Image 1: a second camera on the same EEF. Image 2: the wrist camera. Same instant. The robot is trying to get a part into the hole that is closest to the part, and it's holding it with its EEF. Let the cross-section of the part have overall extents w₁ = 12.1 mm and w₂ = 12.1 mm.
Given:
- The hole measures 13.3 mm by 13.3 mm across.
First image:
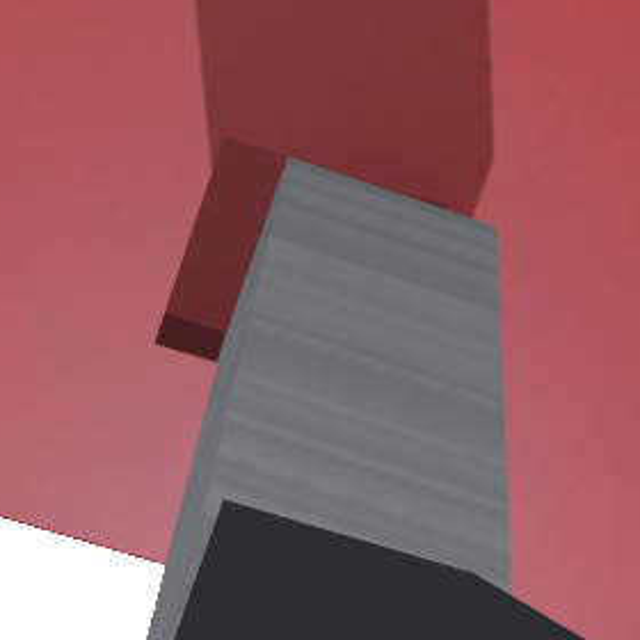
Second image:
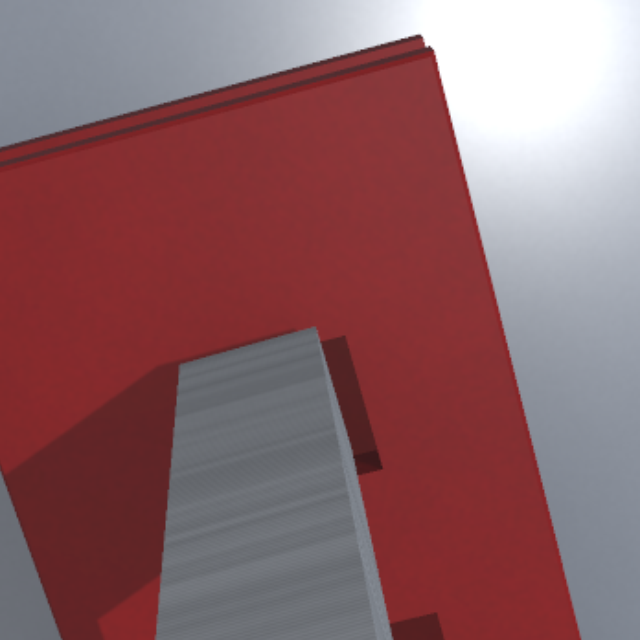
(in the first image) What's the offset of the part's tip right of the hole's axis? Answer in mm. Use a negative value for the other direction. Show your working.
Tip at (357, 283), hole at (299, 275)
Gap along the axis ≈ 2.4 mm
Pushed straight in, it lands at (356, 267)
Its miss has a component of 57.5 px right
Scale that way ≈ 17.51 px/mm
Offset = 57.5 / 17.51 = 3.3 mm
Answer: 3.3
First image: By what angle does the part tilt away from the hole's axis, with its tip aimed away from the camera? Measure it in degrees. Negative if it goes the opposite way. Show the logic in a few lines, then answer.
If it were straight, the part would be seen about 23° from end-on
It's seen about 25° from end-on
Its rear end leans 25 - 23 = 2° away from the camera, so its tip points towards the camera
Answer: -2
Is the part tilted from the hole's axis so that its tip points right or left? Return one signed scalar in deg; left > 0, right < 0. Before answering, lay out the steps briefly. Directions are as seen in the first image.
Tip at (357, 283)
20 mm back along its center line: (334, 472)
If it were straight, that would be at (374, 457)
The difference has a component of 40.8 px left
At about 21.83 px/mm, that's 40.8 / 21.83 = 1.9 mm
Its rear end leans asin(1.9 / 20) = 5° that way, so its tip points right
Answer: -5
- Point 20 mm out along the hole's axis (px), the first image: (302, 442)
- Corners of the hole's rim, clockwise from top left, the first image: (223, 135), (446, 205), (371, 409), (154, 343)
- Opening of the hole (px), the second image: (292, 421)
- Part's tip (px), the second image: (266, 405)
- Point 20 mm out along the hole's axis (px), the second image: (284, 527)
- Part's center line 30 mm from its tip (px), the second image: (282, 605)
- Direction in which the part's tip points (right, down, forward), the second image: [-0.08, -0.29, 0.95]
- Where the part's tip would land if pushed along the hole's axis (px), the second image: (268, 395)
